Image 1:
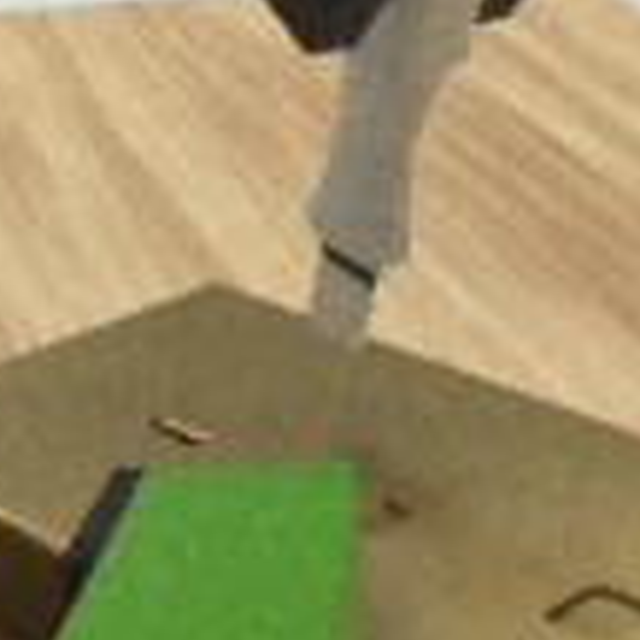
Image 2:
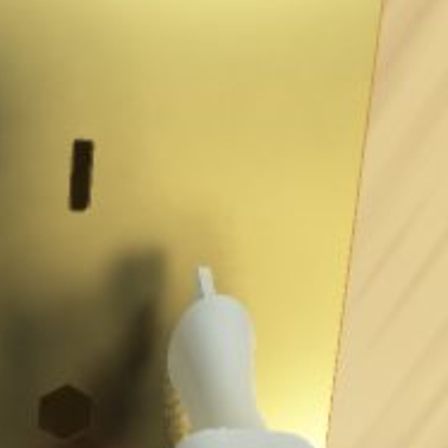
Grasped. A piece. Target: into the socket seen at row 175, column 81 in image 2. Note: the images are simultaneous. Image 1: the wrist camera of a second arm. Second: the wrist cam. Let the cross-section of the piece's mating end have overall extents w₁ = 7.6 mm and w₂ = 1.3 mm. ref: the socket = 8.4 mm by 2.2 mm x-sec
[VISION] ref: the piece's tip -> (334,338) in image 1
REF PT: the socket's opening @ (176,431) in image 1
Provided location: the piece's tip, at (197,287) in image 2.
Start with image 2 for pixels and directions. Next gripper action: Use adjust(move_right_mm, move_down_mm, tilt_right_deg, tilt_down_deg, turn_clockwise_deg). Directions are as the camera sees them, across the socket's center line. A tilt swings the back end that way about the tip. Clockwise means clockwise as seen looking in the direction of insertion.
adjust(-12.8, -12.2, 5, -19, 1)
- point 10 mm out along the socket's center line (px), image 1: (170,348)
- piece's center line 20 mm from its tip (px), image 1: (363,192)
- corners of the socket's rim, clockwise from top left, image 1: (143,424), (158,418), (209,439), (194,445)
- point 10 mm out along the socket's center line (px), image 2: (91,179)
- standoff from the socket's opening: 10 mm
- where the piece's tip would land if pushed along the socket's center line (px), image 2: (179,276)
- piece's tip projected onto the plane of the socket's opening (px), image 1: (336,424)
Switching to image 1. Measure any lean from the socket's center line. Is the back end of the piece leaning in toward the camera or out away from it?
toward
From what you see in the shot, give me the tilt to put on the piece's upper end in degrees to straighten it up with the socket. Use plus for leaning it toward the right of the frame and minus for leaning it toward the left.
-10°
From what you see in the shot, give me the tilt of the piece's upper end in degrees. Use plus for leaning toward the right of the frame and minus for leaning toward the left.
10°
